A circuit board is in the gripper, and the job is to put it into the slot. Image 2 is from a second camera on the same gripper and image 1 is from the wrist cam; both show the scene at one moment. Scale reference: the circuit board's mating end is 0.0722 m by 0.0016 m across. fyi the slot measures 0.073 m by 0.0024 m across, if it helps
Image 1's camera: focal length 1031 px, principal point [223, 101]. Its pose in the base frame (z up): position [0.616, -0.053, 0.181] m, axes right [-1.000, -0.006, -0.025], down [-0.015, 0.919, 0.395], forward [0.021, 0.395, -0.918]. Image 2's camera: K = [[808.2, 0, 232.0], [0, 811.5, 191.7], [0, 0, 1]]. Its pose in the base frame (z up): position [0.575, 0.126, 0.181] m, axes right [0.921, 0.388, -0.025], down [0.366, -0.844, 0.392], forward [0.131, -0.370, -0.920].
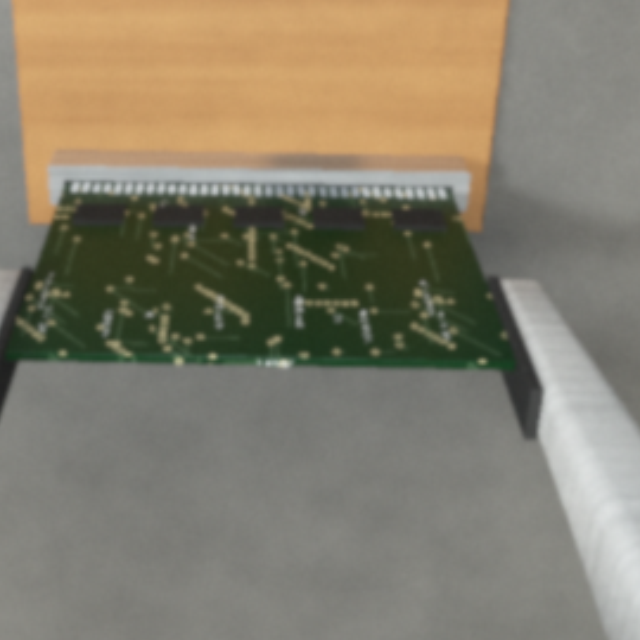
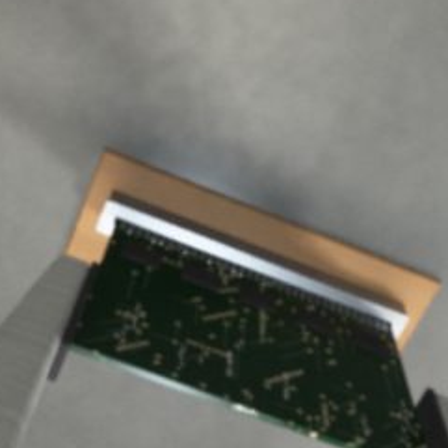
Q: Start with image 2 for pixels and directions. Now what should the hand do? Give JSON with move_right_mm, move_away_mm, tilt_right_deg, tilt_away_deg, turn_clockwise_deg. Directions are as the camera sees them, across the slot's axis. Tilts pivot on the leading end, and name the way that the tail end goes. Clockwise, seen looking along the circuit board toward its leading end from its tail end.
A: {"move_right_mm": -0.1, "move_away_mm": -0.2, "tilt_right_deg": 0, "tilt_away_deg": 0, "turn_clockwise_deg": 0}

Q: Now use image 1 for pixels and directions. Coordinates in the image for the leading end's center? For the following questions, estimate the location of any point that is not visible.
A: [257, 188]

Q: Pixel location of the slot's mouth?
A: [257, 188]

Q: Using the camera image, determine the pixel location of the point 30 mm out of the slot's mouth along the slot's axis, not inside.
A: [259, 276]

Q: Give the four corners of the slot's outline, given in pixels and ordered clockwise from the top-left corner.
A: [68, 179], [449, 186], [448, 197], [68, 191]

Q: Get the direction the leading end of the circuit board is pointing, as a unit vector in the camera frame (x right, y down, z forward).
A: [0.02, -0.39, 0.92]

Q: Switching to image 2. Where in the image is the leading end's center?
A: [256, 275]

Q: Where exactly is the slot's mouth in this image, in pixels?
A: [255, 274]

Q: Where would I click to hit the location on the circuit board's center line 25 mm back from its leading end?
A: [256, 332]

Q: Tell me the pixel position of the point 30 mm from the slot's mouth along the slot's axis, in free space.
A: [256, 345]

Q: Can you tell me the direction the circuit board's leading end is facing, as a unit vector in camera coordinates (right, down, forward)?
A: [0.03, -0.39, 0.92]

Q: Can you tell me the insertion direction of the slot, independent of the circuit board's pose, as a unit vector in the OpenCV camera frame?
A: [0.02, -0.39, 0.92]

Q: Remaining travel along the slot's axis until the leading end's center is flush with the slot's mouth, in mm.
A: 0.2 mm

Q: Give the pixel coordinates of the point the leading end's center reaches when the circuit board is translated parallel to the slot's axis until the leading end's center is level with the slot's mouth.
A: [256, 275]

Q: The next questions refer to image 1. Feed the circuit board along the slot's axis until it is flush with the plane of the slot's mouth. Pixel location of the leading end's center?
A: [257, 188]
